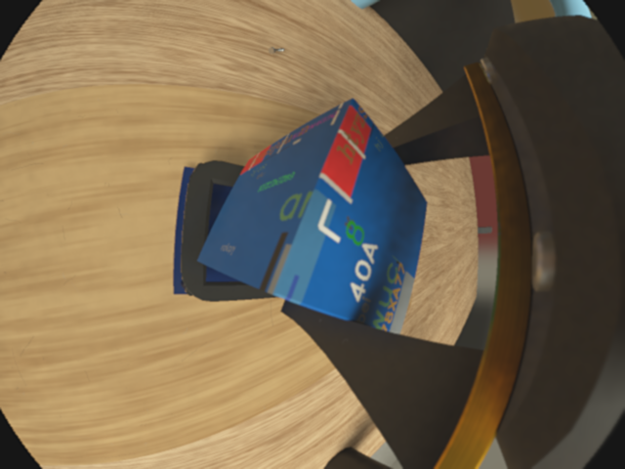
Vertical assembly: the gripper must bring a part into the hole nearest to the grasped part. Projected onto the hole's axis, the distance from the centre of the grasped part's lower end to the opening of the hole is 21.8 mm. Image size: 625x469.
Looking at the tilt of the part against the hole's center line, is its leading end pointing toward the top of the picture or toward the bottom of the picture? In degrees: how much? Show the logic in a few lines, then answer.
Leading end at [267, 233]
50 mm back along its center line: [355, 229]
If it were straight, that would be at [356, 226]
The difference has a component of 2.9 px toward the bottom of the picture
At about 3.5 px/mm, that's 2.9 / 3.5 = 0.8 mm
Its tail end leans asin(0.8 / 50) = 1° that way, so its leading end points toward the top of the picture
Answer: Up, 1 degree
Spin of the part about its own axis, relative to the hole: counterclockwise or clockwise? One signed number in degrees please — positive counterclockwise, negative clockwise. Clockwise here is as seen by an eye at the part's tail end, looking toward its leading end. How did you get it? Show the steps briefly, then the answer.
Across its leading end, its midline runs from [247, 283] to [287, 189]
Matched to the hole, that would run from [265, 286] to [272, 181]
So it's rolled about 22° clockwise
Answer: -22
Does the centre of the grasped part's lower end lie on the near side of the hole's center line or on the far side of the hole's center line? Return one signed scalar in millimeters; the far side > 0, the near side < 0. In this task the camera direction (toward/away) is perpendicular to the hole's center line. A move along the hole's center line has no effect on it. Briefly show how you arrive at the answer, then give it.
Leading end at [267, 233], hole at [253, 235]
Gap along the axis ≈ 21.8 mm
Pushed straight in, it lands at [248, 234]
Its miss has a component of 4.9 px to the near side
Scale that way ≈ 1.64 px/mm
Offset = 4.9 / 1.64 = 3.0 mm
Answer: -3.0
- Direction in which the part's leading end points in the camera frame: [-0.65, 0.02, 0.76]
